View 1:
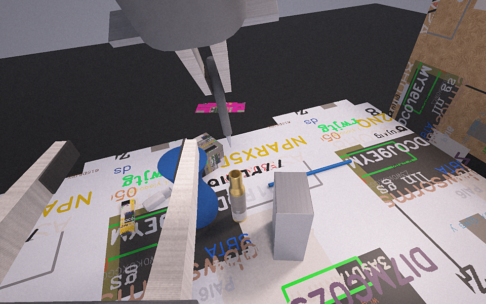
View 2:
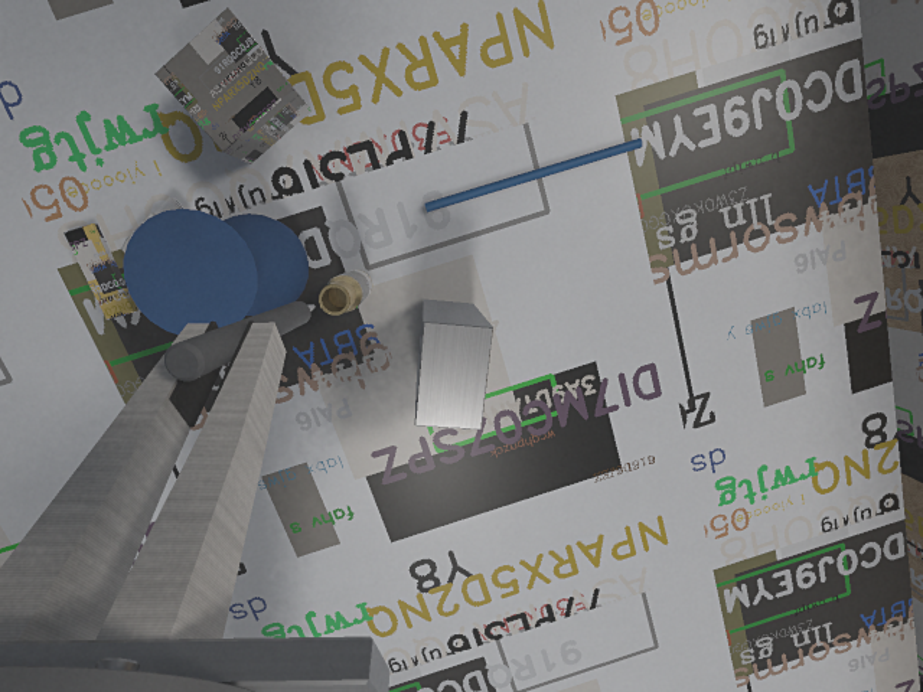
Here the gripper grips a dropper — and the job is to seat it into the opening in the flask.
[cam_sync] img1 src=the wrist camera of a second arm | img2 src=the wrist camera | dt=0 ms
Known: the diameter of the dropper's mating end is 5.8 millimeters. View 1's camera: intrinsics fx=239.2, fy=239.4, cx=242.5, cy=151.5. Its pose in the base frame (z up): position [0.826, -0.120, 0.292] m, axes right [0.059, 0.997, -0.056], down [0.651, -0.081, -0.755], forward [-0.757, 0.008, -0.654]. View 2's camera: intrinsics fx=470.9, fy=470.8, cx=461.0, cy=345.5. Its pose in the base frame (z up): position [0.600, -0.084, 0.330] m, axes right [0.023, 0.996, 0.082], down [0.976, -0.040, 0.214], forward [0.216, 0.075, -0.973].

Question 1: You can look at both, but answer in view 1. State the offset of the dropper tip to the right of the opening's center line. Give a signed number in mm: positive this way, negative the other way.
-1.3

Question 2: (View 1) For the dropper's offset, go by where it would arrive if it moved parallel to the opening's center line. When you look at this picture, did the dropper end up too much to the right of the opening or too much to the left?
left

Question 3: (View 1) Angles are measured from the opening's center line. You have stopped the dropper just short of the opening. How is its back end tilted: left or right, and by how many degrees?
Left, 5°

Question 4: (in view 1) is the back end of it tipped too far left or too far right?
left

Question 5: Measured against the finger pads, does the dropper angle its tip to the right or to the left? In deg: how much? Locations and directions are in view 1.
0°

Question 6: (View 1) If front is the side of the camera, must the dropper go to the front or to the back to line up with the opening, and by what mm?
To the front, 2.0 mm.

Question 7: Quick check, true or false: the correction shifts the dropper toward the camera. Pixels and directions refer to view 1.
True
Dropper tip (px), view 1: (230, 147)
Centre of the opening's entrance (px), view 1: (235, 173)
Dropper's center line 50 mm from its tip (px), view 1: (222, 107)
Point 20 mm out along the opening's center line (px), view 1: (233, 161)
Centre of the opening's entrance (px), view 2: (334, 299)
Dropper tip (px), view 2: (313, 306)
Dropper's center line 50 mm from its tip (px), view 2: (266, 326)
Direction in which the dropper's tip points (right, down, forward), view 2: [0.00, -0.21, 0.98]
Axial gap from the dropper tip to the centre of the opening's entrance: 39.6 mm
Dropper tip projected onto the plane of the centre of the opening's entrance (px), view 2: (331, 296)
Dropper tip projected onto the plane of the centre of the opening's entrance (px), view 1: (233, 172)
